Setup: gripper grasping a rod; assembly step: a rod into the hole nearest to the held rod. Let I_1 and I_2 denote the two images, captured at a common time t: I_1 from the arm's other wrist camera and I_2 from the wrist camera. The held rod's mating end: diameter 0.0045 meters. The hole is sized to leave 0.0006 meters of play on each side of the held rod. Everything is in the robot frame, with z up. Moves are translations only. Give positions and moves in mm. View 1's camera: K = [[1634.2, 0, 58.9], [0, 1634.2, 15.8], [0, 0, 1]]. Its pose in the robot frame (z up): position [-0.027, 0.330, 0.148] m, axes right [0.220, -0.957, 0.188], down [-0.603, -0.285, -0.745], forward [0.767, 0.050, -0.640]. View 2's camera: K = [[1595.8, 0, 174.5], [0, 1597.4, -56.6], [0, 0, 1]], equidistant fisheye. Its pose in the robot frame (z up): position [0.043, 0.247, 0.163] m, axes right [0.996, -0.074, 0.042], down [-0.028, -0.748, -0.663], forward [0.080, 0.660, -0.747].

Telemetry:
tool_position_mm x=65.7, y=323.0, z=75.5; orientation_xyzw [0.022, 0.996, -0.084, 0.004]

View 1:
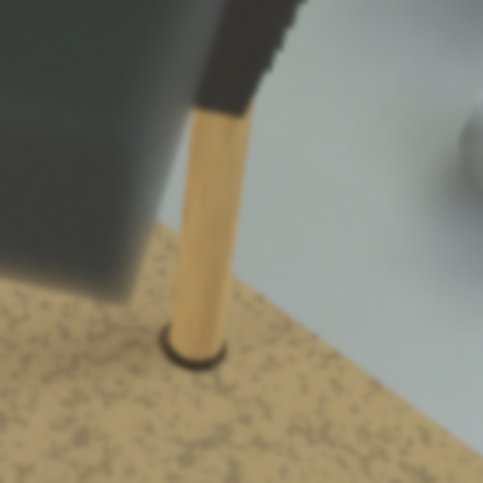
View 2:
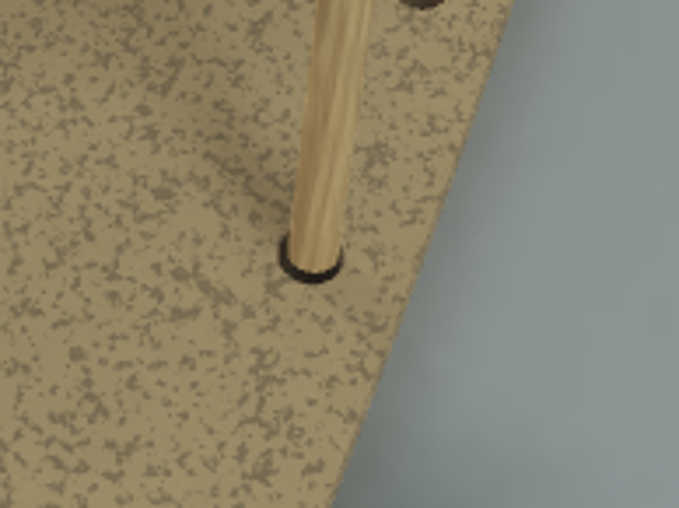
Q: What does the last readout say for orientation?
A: [0.022, 0.996, -0.084, 0.004]
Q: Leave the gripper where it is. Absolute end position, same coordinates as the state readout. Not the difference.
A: x=65.7, y=323.0, z=75.5
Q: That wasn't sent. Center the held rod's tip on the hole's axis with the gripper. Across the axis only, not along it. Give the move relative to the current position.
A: x=-0.2, y=0.1, z=0.0
